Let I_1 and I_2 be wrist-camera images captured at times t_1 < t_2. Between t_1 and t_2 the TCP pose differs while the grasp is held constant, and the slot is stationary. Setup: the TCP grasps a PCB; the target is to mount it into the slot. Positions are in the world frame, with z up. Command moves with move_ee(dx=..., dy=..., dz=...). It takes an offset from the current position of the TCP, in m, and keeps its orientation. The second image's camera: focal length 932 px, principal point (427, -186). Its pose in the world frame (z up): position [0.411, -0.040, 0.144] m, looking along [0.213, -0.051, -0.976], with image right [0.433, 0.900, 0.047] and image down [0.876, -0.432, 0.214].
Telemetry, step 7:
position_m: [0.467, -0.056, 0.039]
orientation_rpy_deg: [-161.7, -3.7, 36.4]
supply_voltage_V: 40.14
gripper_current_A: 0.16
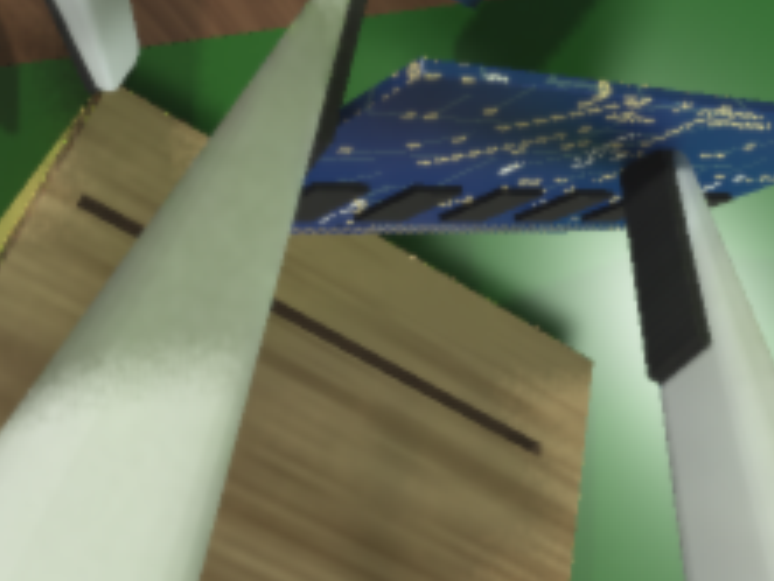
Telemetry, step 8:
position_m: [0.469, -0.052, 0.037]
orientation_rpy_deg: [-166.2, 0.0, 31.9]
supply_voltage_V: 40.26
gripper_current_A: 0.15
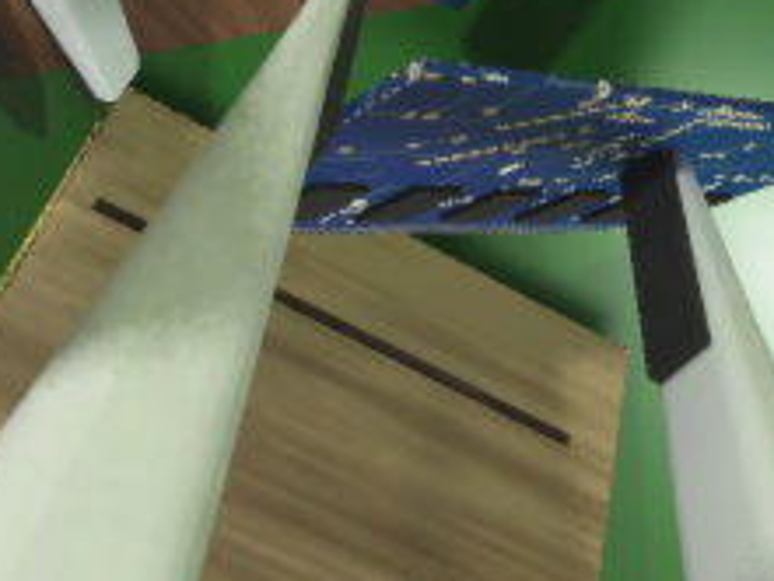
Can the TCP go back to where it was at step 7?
move_ee(dx=-0.002, dy=-0.004, dz=0.002)
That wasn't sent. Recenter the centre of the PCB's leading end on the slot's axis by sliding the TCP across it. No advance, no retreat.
move_ee(dx=0.003, dy=-0.006, dz=0.008)
